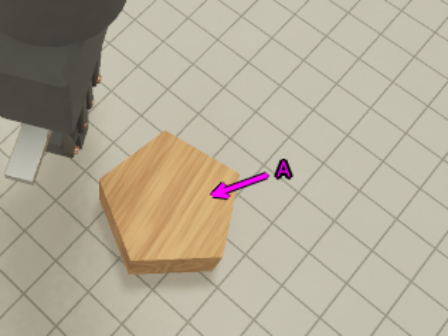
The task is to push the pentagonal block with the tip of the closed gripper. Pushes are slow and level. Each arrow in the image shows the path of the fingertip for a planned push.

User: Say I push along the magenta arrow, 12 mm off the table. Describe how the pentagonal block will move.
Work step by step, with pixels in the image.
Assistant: The push goes from (265, 175) to (214, 194).
In the image, it goes mostly left.
The center of mass is at (168, 208).
The push's line passes through the center of mass.
Pushing left, through the center of mass, slides it with almost no turn.
Answer: It slides along with almost no turn.
